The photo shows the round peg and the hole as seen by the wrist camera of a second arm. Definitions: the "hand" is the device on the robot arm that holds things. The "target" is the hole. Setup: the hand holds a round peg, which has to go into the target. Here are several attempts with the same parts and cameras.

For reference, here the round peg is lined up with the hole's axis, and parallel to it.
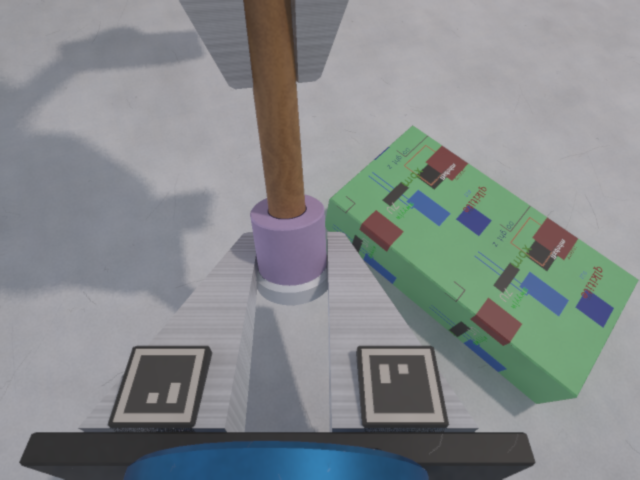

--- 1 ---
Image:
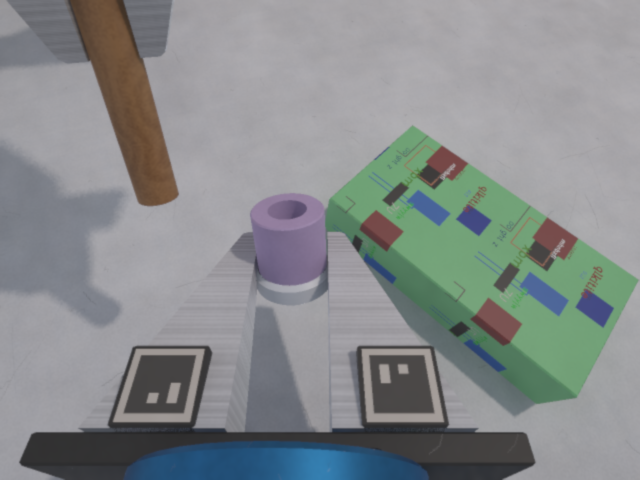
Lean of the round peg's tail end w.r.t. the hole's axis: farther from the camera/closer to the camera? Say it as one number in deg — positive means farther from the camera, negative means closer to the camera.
0
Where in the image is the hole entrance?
[287, 209]

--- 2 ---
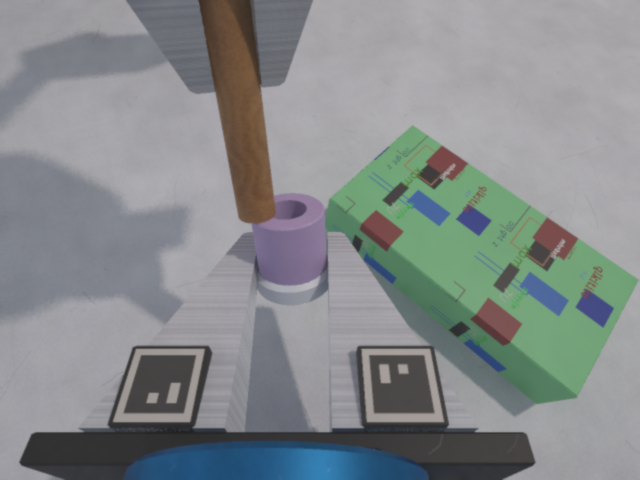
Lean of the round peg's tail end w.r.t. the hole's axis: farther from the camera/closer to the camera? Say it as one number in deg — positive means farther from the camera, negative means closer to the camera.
0
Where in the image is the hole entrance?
[287, 209]

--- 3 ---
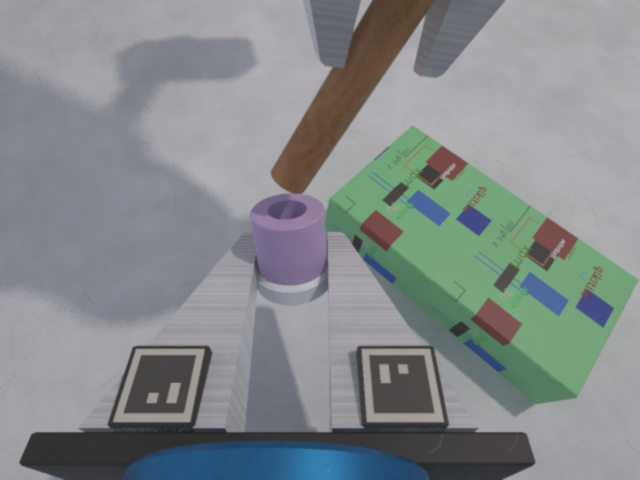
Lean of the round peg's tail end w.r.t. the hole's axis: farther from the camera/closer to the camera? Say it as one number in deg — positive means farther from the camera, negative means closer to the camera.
-11
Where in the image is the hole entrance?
[287, 209]

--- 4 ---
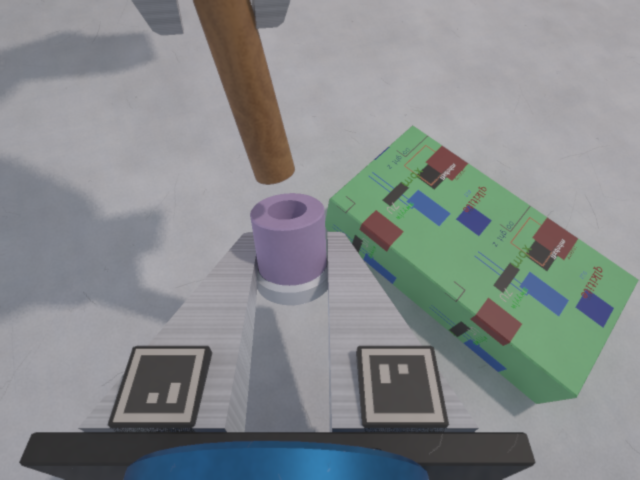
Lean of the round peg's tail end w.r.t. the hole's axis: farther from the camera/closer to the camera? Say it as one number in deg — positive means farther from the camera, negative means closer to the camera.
-7
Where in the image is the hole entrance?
[287, 209]

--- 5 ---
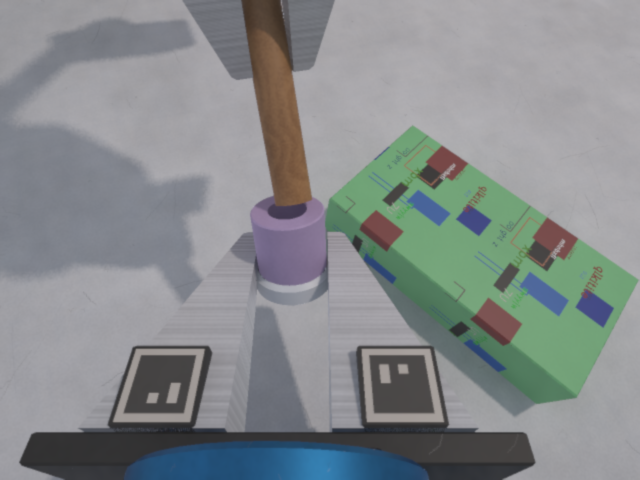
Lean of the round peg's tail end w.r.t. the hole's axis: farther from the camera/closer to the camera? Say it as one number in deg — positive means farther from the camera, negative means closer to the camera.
20
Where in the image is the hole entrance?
[287, 209]

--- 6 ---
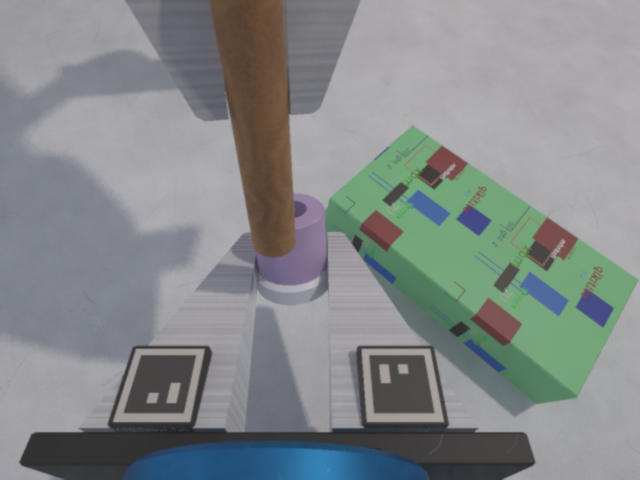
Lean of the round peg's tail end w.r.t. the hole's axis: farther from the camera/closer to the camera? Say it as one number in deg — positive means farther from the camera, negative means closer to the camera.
-14
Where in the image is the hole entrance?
[287, 209]

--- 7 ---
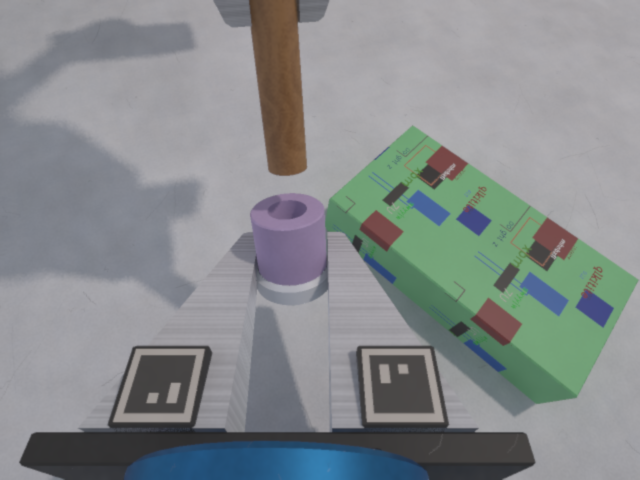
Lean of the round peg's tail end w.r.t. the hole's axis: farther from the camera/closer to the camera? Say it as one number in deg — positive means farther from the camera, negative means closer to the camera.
0
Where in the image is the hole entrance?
[287, 209]
